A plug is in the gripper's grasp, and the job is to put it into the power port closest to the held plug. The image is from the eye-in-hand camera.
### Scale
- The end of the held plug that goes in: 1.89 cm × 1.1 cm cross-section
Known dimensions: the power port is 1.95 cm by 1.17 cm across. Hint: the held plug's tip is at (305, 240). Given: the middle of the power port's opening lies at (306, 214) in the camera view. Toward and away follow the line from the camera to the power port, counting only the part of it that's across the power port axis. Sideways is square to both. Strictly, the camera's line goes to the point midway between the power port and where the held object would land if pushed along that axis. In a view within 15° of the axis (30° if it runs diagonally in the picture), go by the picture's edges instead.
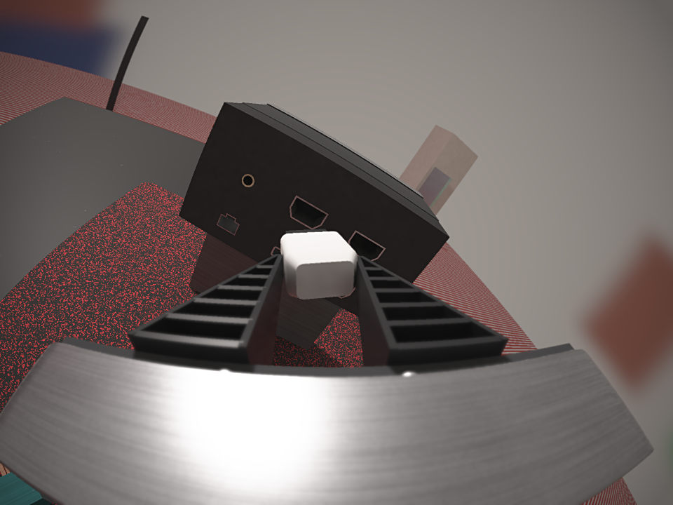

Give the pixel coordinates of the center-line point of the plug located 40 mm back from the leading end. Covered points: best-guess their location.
(322, 274)
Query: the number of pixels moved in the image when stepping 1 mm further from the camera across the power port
1.6
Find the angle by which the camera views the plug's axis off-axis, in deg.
19°
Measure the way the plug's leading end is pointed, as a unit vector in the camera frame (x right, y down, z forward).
[-0.24, -0.33, 0.91]
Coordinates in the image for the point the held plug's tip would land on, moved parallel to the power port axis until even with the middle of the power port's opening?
(314, 219)
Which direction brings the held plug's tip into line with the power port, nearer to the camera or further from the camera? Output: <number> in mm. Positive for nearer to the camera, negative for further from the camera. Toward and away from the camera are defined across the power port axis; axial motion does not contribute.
0.7
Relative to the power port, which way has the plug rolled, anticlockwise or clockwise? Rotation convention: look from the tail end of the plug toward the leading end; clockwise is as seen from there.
Anticlockwise
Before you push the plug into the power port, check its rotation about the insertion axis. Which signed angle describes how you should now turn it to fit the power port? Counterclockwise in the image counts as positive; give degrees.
-29°
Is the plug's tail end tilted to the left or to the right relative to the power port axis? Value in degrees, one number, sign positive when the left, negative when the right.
-14
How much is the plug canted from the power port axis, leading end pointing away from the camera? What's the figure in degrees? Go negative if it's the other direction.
13
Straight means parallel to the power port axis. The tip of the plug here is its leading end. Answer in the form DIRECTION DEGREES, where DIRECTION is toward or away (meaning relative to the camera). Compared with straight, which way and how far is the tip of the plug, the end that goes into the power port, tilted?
away 13
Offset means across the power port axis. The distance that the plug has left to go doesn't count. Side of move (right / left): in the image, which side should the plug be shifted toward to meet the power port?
Left
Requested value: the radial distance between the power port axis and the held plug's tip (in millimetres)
5.2 mm
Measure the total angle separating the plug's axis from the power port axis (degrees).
19°
